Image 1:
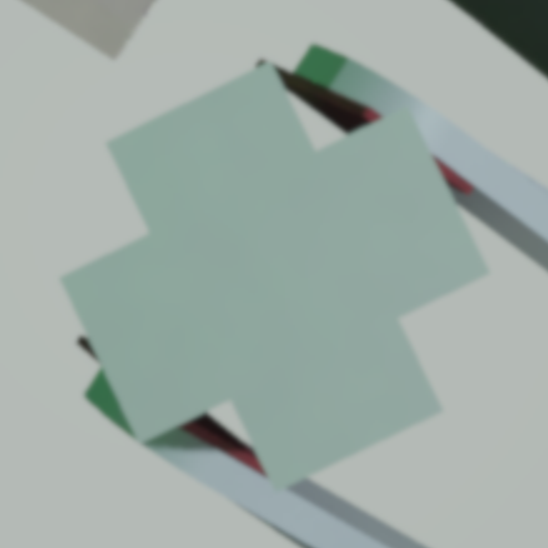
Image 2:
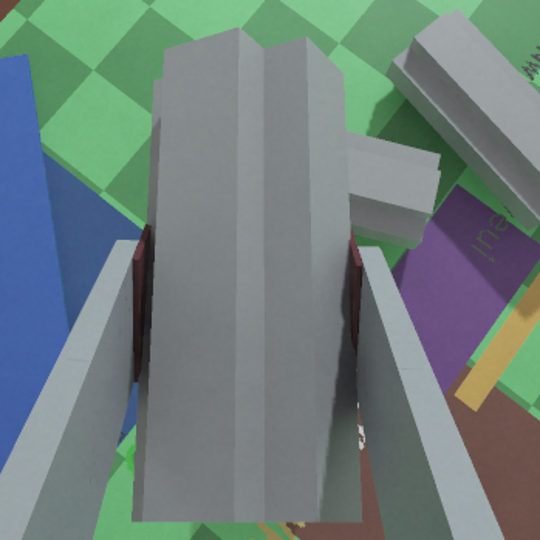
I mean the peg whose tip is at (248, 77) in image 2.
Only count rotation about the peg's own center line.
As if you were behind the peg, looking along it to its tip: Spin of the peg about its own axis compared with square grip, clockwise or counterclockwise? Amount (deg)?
31 deg counterclockwise
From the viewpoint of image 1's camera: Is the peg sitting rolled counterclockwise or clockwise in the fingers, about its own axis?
Clockwise
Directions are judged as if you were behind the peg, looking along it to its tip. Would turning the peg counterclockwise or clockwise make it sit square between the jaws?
Clockwise
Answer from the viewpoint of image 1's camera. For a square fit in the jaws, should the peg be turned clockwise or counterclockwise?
Counterclockwise
